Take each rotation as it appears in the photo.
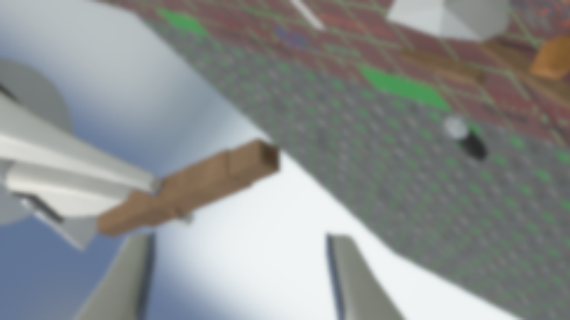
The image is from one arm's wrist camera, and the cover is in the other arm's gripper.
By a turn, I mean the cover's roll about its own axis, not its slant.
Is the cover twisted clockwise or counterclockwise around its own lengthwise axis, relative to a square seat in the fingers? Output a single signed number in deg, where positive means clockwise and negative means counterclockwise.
-18
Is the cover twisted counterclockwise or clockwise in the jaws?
Counterclockwise
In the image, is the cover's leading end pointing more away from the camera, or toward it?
Toward
